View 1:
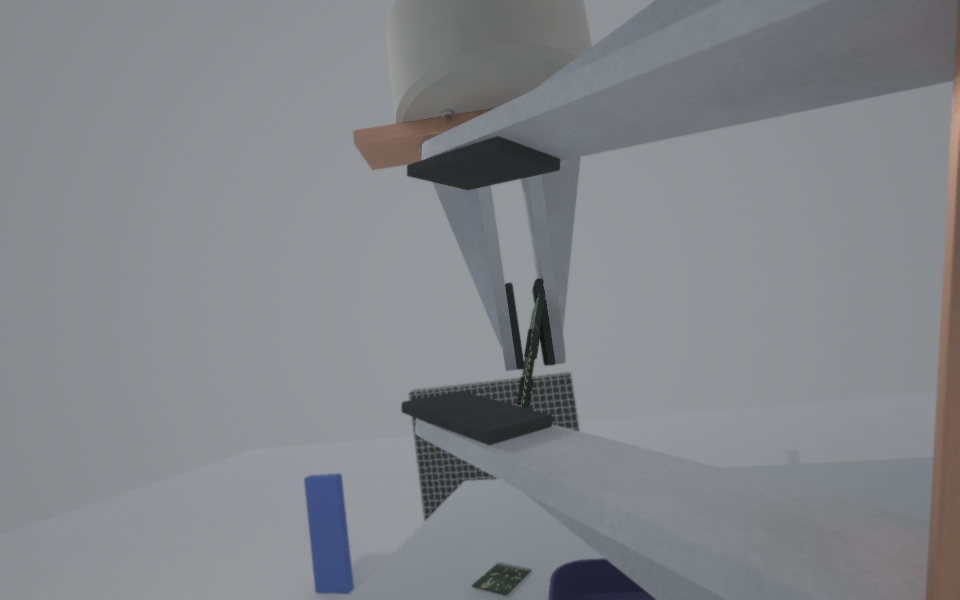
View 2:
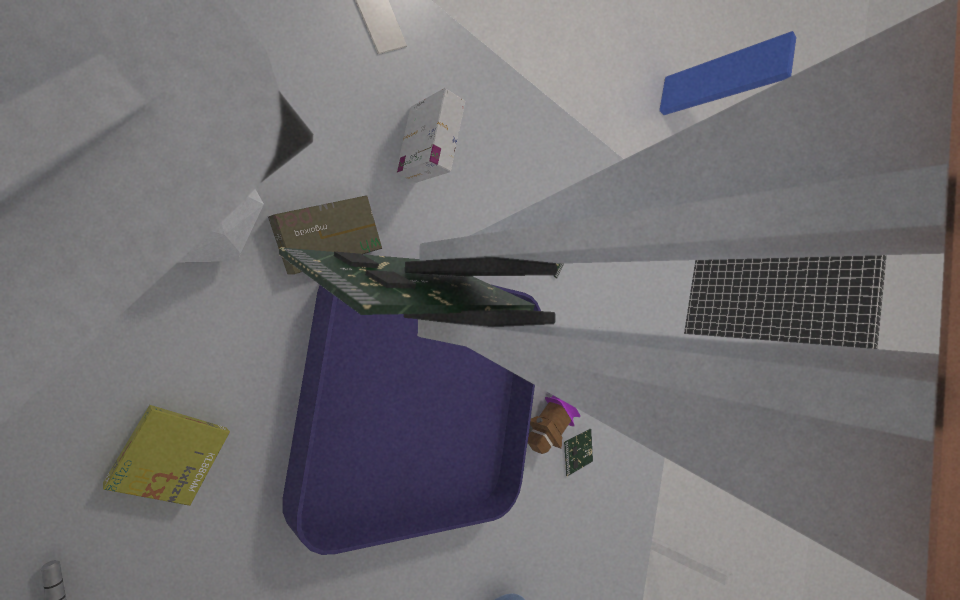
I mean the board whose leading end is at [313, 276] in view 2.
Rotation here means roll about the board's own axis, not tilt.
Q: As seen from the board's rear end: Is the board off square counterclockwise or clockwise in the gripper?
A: counterclockwise
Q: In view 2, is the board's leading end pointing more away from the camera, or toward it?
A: toward
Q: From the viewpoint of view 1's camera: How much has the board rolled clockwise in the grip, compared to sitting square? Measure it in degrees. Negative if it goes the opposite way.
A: 17
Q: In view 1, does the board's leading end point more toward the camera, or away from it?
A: toward
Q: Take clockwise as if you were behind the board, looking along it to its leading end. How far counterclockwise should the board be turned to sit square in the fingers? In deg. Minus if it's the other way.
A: -17
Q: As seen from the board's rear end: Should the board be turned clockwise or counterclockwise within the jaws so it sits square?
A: clockwise
